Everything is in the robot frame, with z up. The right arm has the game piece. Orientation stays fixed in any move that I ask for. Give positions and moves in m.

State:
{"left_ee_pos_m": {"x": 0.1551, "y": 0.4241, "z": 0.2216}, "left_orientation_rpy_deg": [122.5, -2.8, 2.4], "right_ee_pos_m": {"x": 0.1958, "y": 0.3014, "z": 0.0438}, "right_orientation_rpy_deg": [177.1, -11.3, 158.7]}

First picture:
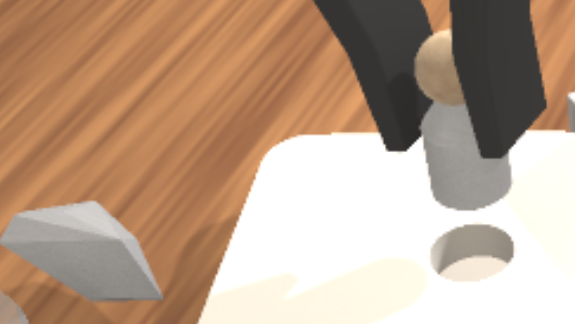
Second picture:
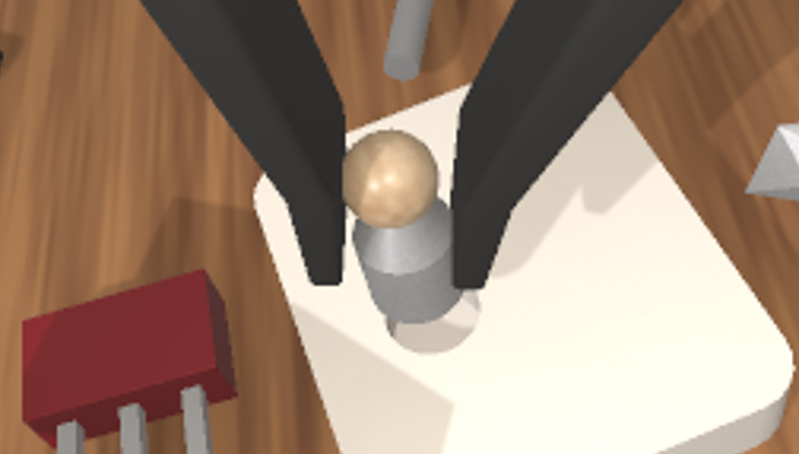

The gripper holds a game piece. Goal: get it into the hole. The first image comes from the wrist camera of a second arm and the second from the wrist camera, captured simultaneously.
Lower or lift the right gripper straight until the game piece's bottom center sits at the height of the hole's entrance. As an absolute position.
{"x": 0.1958, "y": 0.3014, "z": 0.0294}
